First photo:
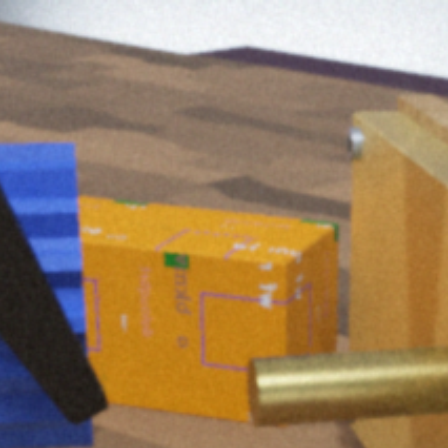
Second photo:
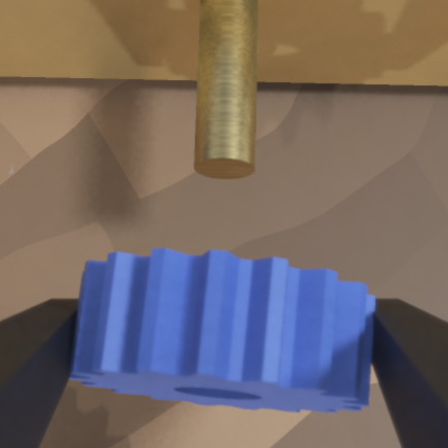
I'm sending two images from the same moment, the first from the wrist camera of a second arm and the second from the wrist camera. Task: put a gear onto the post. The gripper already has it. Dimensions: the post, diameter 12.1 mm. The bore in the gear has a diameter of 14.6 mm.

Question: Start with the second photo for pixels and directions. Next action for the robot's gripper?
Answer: Tilt the gear's back end 4 degrees right, pivoting on its leading end. Move the gear 1.3 mm left and 19.1 mm away from the camera. Then guide it straight on.
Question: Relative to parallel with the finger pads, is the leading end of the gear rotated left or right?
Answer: right
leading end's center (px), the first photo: (84, 297)
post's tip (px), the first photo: (253, 392)
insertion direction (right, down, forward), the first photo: [0.97, -0.09, 0.23]
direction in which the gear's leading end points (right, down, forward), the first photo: [0.98, -0.06, 0.16]
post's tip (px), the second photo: (224, 169)
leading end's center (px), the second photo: (228, 288)
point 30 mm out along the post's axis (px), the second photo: (220, 319)
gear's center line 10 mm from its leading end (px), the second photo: (222, 346)
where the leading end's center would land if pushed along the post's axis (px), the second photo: (232, 131)
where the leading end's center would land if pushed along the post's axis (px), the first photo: (254, 288)
